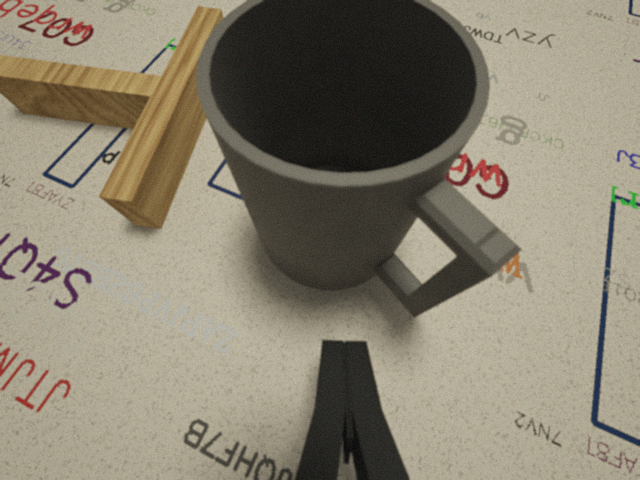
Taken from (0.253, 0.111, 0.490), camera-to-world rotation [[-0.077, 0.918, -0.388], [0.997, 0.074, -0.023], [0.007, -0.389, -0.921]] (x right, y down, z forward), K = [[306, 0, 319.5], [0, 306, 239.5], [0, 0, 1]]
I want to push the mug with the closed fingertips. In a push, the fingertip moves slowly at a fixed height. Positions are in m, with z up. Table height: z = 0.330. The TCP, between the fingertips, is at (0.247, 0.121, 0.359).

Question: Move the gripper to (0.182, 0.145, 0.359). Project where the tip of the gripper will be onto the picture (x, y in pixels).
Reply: (398, 214)

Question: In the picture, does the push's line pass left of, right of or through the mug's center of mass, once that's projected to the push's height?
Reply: Right of it

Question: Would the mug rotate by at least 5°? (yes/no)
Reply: yes
